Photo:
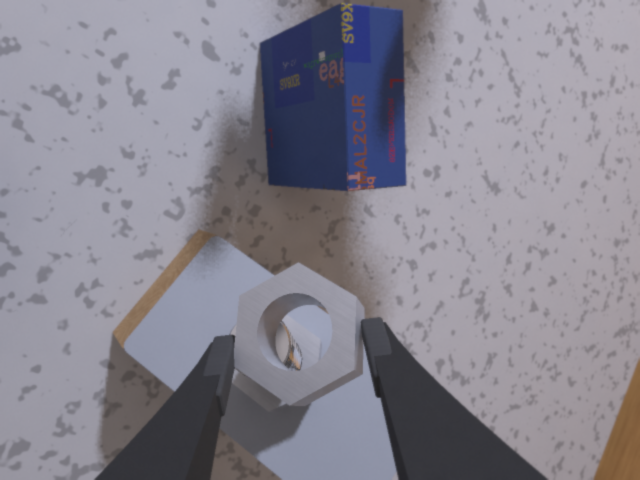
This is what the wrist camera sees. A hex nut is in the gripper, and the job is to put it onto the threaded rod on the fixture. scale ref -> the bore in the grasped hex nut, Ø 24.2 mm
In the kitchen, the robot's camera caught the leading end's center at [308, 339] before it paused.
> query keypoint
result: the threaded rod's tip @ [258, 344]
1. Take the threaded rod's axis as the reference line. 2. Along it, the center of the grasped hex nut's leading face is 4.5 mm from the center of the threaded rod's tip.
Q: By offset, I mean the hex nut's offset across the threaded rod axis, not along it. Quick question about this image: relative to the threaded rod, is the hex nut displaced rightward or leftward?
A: It's displaced rightward.
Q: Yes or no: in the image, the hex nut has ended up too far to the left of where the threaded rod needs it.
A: No
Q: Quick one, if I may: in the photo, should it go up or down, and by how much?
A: Down, 1.1 mm
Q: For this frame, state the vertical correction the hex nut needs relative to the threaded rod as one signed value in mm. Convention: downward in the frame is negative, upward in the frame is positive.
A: -1.1 mm
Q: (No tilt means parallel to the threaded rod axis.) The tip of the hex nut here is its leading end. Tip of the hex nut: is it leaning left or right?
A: Right.
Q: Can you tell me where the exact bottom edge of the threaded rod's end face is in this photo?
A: [257, 375]
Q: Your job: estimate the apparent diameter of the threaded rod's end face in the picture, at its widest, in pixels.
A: 62
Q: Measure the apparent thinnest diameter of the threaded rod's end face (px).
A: 59
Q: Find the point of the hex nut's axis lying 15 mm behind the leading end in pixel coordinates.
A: [298, 333]
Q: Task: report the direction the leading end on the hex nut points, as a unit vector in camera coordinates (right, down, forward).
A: [0.20, 0.30, 0.93]
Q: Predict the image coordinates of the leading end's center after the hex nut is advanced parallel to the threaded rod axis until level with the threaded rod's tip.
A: [309, 341]
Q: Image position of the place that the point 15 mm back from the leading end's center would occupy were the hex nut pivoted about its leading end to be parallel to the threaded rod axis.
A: [306, 332]
